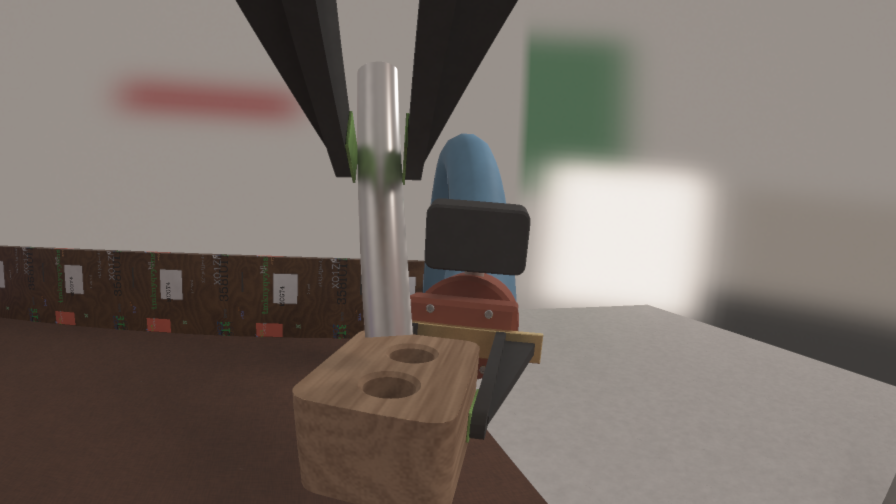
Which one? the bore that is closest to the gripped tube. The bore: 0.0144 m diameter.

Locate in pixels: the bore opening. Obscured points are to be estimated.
[389, 383]

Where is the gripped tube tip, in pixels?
[389, 336]

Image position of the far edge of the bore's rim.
[389, 372]

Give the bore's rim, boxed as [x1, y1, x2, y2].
[362, 372, 416, 396]

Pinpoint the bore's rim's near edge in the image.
[389, 396]

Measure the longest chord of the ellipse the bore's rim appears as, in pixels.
54

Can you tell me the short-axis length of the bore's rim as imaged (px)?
23

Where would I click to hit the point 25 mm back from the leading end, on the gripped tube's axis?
[383, 247]

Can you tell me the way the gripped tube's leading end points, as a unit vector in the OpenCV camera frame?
[0.08, 0.98, -0.18]

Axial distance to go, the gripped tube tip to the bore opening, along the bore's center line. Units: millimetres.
11 mm

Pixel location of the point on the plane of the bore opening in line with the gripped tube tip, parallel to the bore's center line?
[388, 371]

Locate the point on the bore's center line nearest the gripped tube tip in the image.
[389, 346]

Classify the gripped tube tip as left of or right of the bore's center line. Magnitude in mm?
0 mm

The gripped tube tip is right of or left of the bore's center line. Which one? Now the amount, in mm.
0 mm

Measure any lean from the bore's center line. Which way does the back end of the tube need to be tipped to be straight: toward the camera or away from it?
The back end needs to be tipped toward the camera.

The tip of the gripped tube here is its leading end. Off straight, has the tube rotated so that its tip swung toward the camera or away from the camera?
Toward the camera

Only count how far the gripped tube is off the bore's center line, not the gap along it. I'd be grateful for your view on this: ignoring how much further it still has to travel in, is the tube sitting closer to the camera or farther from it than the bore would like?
farther

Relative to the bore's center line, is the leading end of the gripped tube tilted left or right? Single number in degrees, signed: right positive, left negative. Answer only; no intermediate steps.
+5

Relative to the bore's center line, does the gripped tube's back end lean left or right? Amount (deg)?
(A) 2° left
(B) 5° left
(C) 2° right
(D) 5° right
B
